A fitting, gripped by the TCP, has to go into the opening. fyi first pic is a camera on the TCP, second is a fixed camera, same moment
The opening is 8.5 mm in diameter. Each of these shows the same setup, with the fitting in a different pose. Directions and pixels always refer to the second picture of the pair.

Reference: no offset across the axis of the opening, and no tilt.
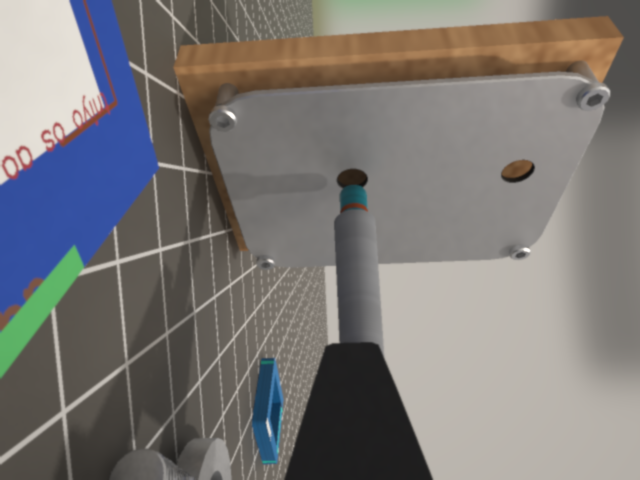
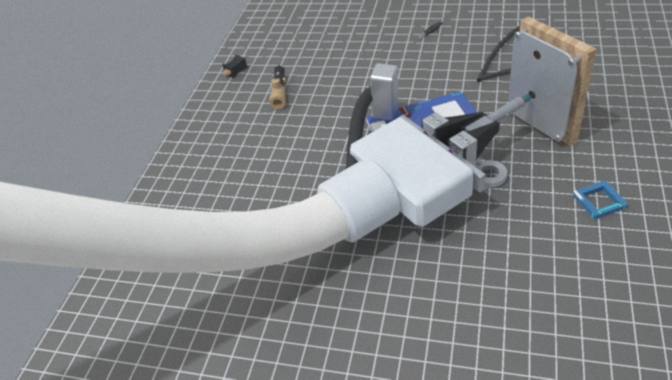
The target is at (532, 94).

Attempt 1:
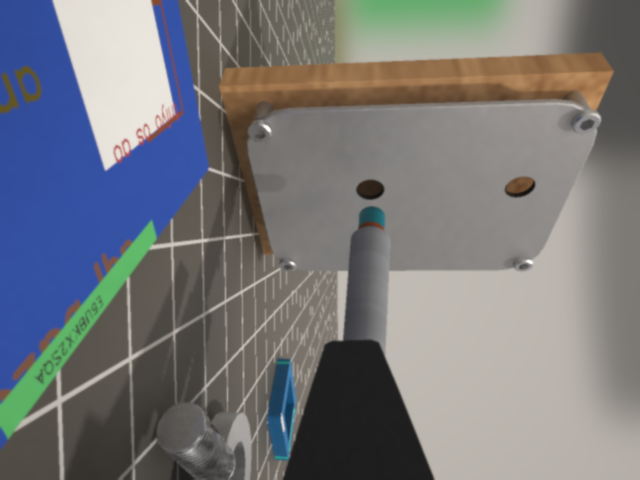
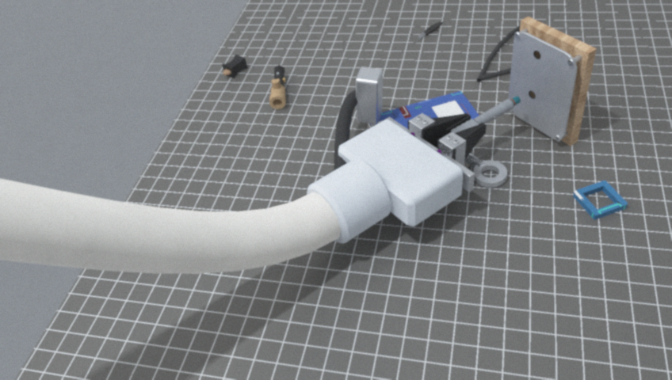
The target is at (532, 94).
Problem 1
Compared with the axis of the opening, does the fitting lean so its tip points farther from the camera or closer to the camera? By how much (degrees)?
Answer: Closer, 6°

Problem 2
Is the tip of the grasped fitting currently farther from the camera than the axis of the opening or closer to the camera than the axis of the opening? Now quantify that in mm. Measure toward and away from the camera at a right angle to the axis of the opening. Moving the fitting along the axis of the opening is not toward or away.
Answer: Farther, 2.4 mm

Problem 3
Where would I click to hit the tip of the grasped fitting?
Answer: (518, 99)

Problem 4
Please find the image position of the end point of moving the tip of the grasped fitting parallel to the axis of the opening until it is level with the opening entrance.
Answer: (528, 92)

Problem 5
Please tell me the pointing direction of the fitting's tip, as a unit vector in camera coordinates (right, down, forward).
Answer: [0.85, -0.48, 0.23]

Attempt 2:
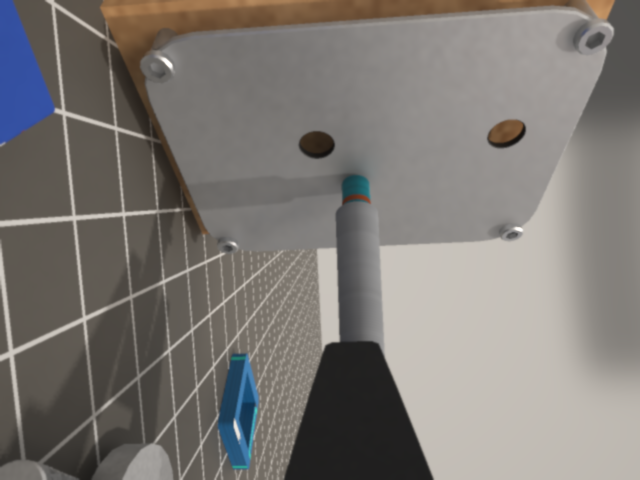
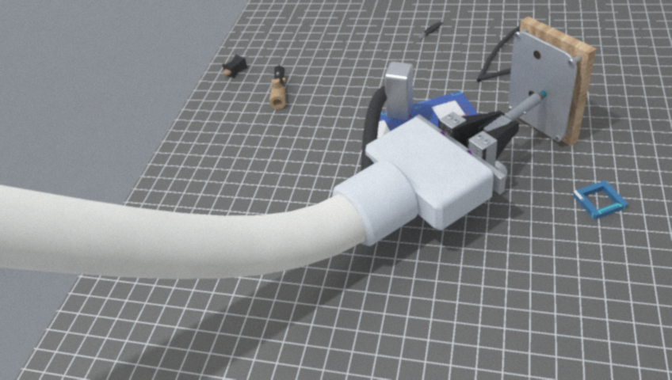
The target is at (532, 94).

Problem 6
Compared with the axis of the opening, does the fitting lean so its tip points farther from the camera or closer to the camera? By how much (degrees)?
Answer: Farther, 1°

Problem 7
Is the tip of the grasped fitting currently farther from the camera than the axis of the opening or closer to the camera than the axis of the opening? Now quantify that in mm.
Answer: Closer, 16.0 mm

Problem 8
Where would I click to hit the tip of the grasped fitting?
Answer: (543, 93)

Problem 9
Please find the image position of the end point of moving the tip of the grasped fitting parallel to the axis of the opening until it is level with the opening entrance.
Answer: (544, 93)

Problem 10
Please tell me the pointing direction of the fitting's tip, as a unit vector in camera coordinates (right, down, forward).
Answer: [0.77, -0.52, 0.36]

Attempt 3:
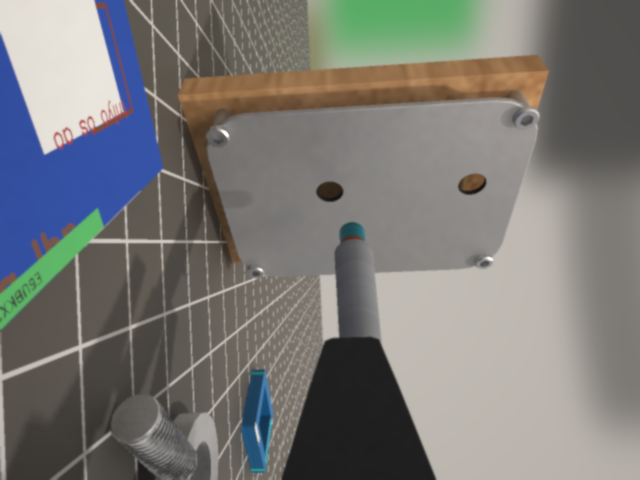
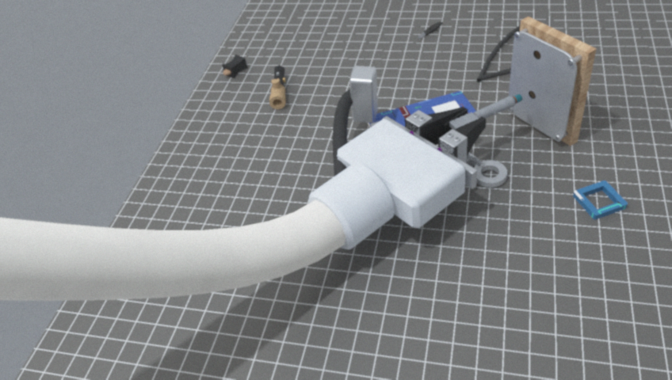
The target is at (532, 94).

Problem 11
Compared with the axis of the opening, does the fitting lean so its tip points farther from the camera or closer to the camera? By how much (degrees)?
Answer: Closer, 5°

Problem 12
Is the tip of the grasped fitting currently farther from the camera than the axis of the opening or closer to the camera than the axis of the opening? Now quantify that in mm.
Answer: Closer, 5.3 mm

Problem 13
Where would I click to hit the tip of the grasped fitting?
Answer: (520, 97)

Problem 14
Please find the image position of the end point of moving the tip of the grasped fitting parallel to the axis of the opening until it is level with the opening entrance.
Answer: (533, 89)

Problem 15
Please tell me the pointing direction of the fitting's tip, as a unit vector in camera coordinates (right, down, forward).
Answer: [0.89, -0.39, 0.25]

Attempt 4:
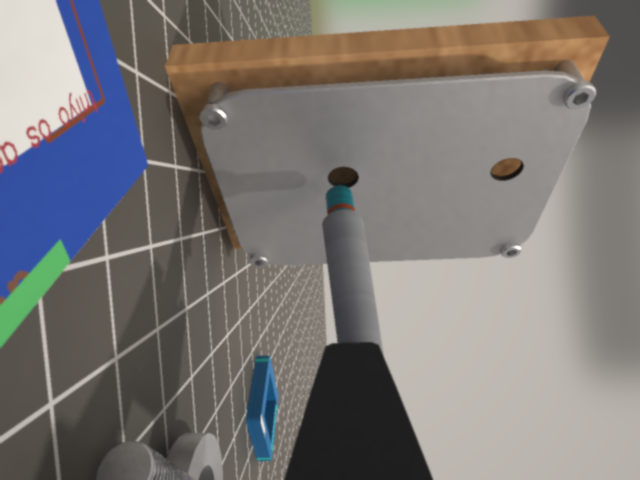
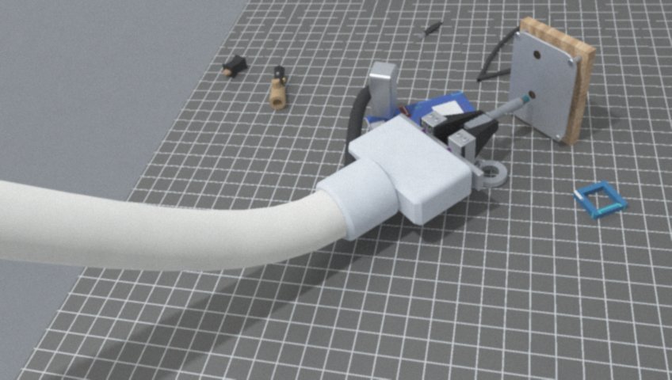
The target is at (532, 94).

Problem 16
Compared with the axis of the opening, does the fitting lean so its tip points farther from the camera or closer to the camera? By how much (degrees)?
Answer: Farther, 4°

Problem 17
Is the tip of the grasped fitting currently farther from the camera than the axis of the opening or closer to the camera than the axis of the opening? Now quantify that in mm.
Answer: Farther, 1.3 mm

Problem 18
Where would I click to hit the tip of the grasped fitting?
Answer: (526, 98)

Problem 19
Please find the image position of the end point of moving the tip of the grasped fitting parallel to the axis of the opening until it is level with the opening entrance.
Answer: (531, 95)

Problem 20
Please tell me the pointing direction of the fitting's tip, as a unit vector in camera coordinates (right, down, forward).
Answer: [0.82, -0.42, 0.39]
